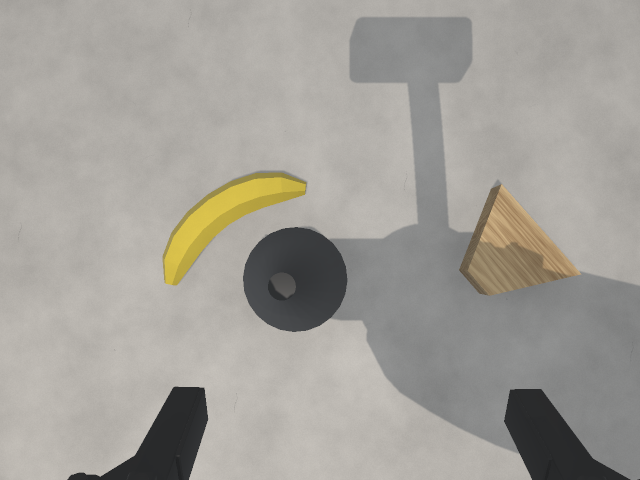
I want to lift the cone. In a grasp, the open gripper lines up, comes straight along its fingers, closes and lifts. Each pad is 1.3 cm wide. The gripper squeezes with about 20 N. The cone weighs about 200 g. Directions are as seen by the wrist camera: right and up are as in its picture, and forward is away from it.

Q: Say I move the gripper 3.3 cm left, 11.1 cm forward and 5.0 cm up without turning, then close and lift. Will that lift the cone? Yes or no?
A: No
